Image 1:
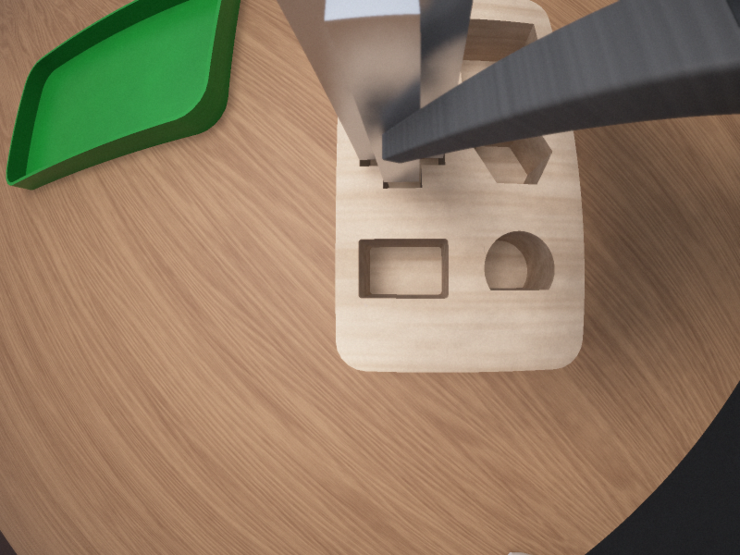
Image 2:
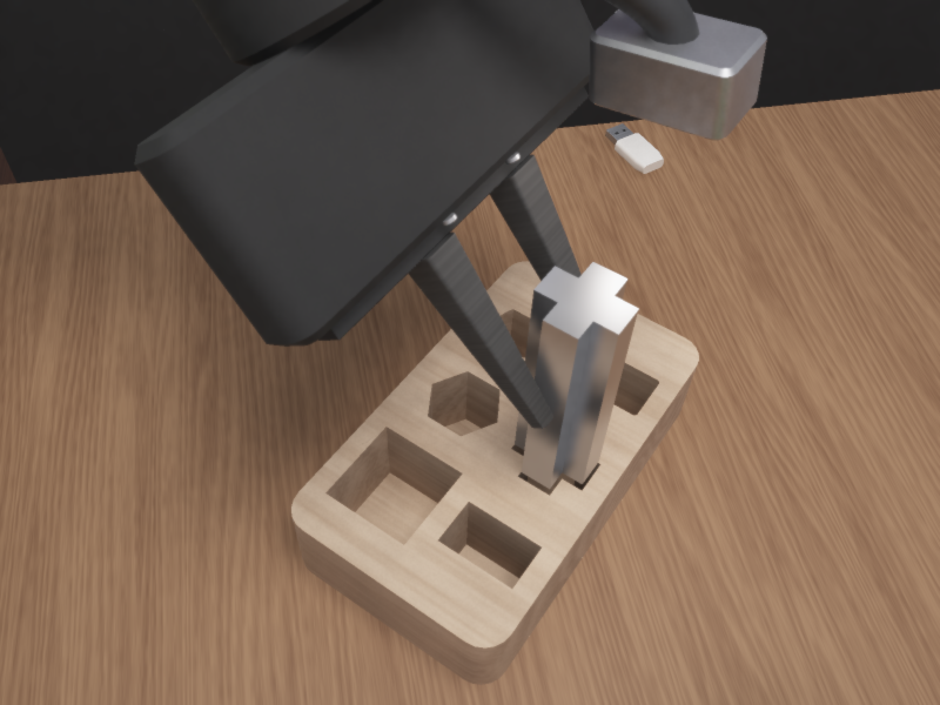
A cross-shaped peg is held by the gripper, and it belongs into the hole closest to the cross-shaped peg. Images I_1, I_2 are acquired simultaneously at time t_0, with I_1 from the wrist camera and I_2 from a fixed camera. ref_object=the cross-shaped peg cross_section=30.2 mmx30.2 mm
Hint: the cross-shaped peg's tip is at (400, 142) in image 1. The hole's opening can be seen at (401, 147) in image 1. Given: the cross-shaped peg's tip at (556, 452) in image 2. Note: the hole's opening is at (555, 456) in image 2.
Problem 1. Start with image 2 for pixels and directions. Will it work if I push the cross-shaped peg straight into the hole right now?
Yes. It's lined up and straight, so slide it straight in.
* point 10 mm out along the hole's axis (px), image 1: (400, 137)
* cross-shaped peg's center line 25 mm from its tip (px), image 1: (396, 113)
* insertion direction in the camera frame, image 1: [0.13, 0.00, 0.99]
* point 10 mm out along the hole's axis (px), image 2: (558, 442)
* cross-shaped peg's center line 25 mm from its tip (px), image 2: (563, 415)
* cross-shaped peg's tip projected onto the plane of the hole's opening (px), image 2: (555, 457)
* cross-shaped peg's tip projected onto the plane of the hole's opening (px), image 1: (401, 146)
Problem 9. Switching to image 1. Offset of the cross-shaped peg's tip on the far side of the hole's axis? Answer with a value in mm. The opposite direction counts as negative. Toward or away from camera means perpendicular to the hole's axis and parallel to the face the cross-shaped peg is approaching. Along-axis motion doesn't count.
0.5
